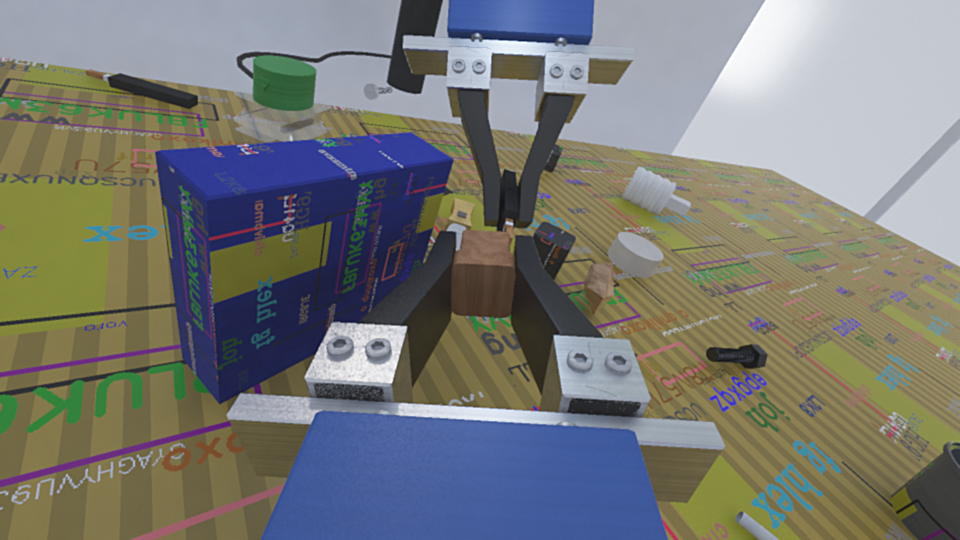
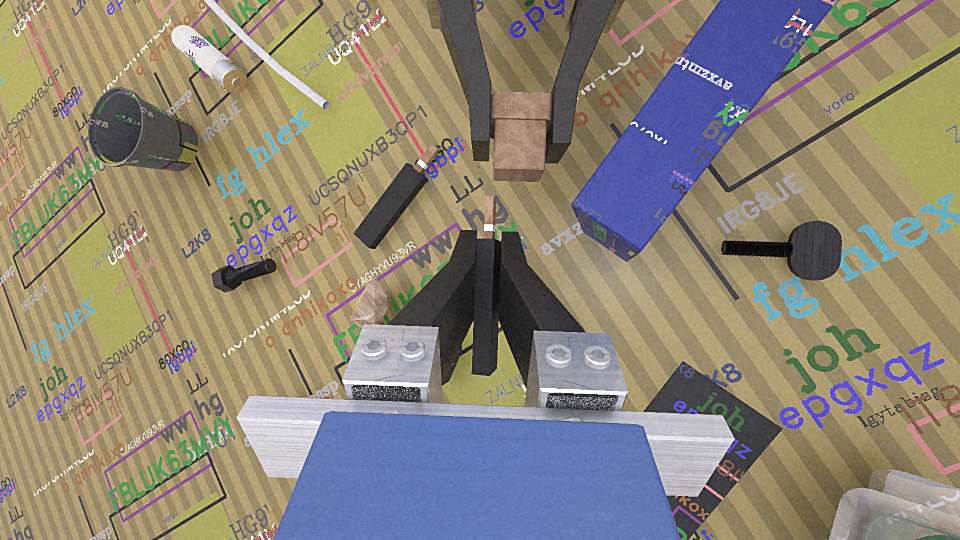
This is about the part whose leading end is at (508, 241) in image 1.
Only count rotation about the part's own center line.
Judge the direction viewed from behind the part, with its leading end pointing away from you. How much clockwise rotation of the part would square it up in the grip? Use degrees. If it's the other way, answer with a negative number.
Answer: +13
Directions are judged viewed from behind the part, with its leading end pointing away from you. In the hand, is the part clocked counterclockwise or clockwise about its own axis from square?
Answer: counterclockwise
